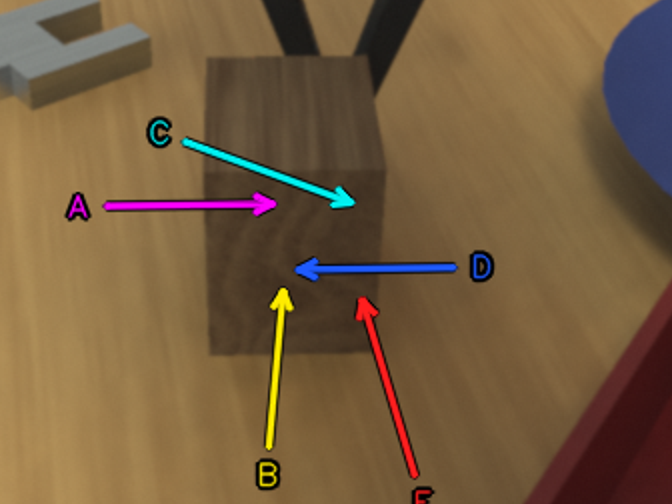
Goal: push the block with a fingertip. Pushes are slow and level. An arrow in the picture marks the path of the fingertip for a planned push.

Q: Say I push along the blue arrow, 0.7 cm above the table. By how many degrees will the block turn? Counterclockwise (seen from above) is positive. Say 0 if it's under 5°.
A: 0
